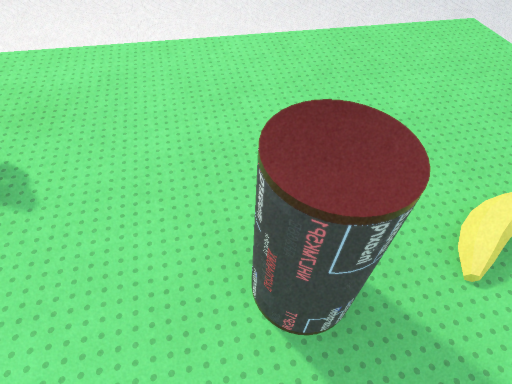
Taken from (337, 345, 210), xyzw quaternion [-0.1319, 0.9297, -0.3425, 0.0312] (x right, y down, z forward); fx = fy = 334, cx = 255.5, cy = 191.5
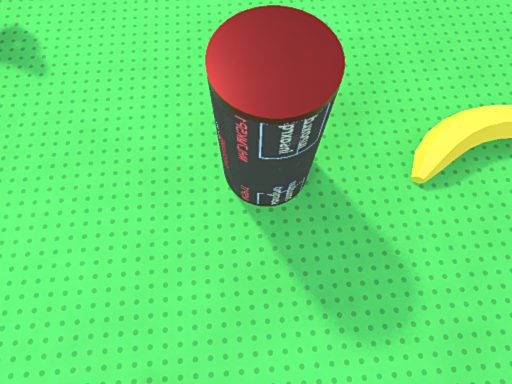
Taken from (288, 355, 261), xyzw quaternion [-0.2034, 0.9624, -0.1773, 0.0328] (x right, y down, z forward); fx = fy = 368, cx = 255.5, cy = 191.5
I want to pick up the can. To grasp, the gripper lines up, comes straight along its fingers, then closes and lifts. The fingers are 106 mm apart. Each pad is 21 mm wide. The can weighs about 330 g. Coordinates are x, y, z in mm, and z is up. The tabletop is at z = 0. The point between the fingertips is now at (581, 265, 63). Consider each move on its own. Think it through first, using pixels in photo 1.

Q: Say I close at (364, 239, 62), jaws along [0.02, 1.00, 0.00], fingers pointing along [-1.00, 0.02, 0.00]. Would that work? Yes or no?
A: Open fingertips: (215, 303) and (274, 150)
Their height above the table: 62 mm
Way in: clear.
Between the pads: nothing. They close 4 mm short of it.
Answer: No

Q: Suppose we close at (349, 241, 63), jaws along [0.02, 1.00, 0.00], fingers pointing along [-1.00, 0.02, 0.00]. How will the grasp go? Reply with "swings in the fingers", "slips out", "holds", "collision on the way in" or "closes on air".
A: Open fingertips: (248, 317) and (297, 156)
Their height above the table: 63 mm
Way in: clear.
The fingers overlap it by 12 mm from their tips.
They meet a corner or a slope.
That's too steep for friction to hold.
Answer: slips out
